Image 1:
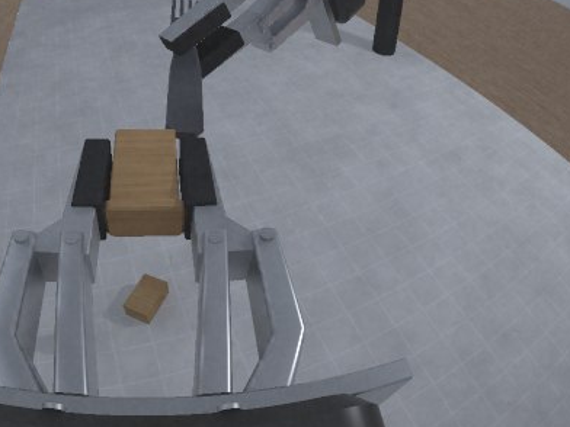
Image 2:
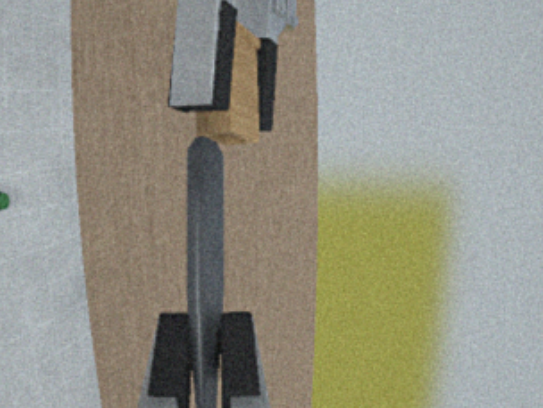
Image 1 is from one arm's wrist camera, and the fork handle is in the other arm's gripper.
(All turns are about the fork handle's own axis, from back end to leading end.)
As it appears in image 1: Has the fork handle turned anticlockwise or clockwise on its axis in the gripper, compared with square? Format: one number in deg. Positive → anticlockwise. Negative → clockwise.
-30
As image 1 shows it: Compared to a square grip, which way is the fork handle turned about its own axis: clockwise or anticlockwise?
clockwise
